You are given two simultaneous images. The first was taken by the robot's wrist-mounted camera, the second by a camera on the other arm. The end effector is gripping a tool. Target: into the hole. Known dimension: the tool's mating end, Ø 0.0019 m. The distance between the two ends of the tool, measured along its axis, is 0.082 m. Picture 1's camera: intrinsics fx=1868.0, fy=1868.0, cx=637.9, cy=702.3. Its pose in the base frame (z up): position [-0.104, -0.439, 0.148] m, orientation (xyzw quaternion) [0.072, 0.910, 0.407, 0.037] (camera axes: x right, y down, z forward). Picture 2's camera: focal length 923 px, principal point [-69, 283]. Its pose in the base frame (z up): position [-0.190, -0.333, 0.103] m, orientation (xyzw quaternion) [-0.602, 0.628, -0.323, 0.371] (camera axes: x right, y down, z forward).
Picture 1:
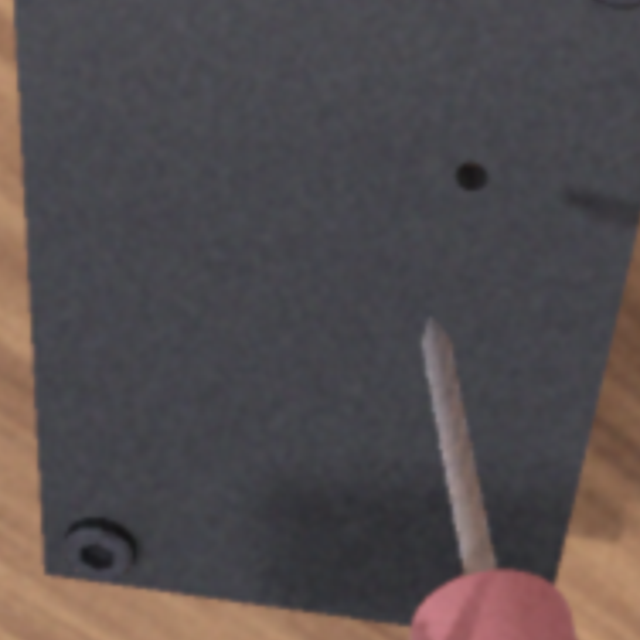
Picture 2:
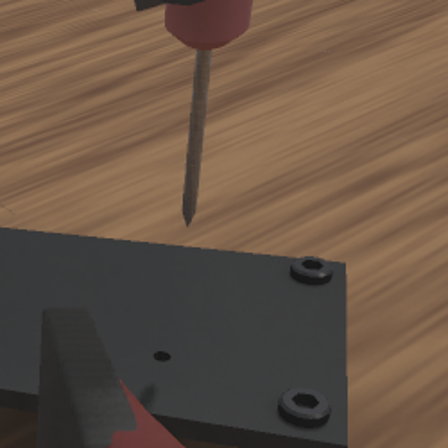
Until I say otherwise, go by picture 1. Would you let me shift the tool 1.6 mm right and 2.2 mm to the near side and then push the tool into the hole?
Not yet. That move goes the wrong way. Swing the tool's rear end 11° left, pivoting on its tip. Shift the tool 1.6 mm right and 2.2 mm to the far side. Then slide it straight in.
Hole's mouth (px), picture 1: [471, 176]
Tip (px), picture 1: [431, 317]
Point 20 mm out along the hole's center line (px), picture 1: [452, 333]
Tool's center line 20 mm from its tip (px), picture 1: [468, 509]
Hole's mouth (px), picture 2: [161, 356]
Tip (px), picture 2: [187, 226]
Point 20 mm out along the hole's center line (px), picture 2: [169, 239]
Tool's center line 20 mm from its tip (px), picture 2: [199, 101]
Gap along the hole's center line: 21.4 mm
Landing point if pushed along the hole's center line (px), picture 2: [178, 352]
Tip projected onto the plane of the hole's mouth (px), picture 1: [453, 149]
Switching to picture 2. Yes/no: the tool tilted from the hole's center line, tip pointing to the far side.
Yes
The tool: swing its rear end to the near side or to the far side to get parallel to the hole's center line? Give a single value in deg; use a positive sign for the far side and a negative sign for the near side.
+11
